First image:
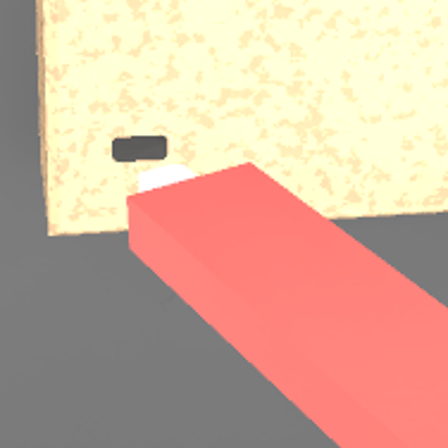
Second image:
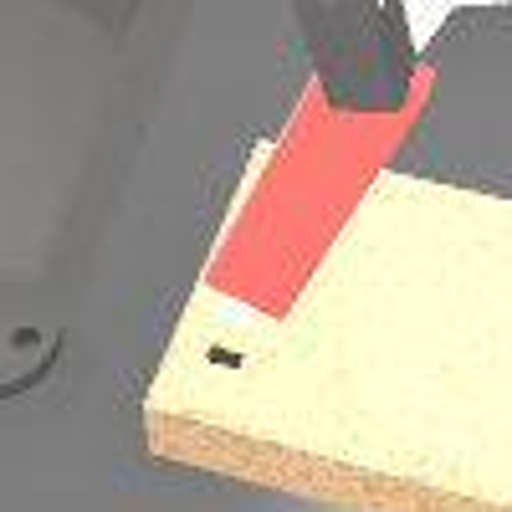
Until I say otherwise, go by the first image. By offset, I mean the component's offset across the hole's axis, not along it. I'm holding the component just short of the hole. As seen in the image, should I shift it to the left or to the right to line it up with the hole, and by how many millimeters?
To the left, 1 mm

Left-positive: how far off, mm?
-1 mm

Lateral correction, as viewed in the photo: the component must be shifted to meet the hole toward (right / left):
Left

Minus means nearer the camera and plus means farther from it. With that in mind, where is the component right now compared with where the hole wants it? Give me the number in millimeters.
-2 mm

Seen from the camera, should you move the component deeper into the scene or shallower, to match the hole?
Deeper

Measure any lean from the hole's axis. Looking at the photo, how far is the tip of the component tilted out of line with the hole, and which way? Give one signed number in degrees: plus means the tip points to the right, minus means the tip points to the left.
-21°

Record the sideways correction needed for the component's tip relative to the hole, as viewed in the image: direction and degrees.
Right, 21°

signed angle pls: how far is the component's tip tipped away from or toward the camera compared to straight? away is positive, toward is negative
+5°

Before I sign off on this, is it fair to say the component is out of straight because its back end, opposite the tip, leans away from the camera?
No
